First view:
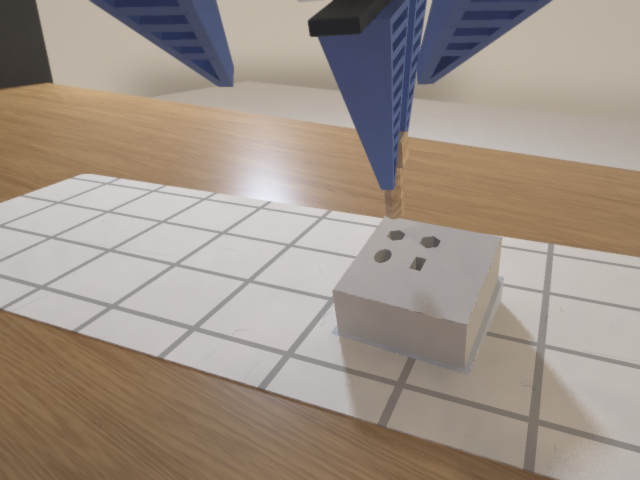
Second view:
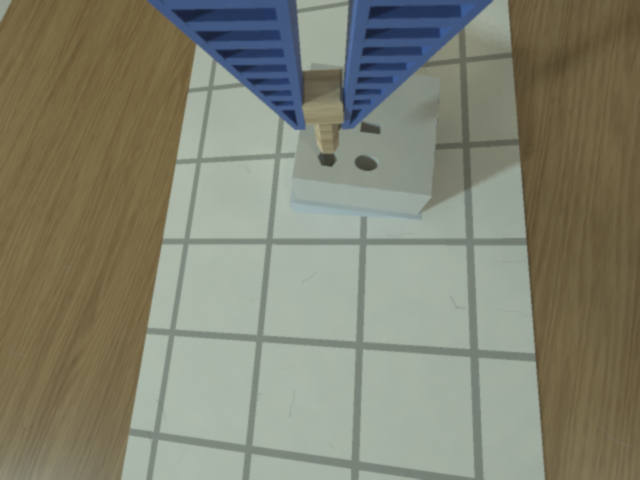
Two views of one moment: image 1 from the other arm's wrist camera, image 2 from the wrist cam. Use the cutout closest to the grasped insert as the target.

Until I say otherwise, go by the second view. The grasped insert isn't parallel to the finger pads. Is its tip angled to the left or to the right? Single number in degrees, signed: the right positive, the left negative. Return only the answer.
3
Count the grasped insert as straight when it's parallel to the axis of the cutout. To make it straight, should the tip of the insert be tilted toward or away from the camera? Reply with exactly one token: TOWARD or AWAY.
TOWARD
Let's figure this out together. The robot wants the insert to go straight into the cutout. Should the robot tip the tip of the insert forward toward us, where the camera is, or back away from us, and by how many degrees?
Forward toward us, 2 degrees.
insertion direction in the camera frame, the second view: [0.01, 0.23, 0.97]
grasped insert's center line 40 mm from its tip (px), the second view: [323, 95]
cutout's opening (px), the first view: [396, 235]
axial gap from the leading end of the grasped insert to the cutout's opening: 14.1 mm
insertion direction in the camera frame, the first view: [0.12, 0.80, 0.59]
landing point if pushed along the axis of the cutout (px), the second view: [327, 158]
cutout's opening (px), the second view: [327, 157]
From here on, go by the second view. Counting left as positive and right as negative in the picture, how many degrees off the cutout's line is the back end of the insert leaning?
3°
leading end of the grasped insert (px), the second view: [328, 144]
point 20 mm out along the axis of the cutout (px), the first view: [394, 205]
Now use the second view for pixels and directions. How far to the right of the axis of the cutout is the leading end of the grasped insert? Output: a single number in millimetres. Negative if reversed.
0.1
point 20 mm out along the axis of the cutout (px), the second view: [328, 138]
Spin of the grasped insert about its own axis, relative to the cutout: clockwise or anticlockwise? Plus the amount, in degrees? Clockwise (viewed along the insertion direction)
anticlockwise, 8°
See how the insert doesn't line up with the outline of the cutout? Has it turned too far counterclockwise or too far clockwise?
counterclockwise
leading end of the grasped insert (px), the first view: [395, 214]
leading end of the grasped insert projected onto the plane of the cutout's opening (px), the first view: [395, 235]
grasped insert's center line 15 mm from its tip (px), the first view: [393, 190]
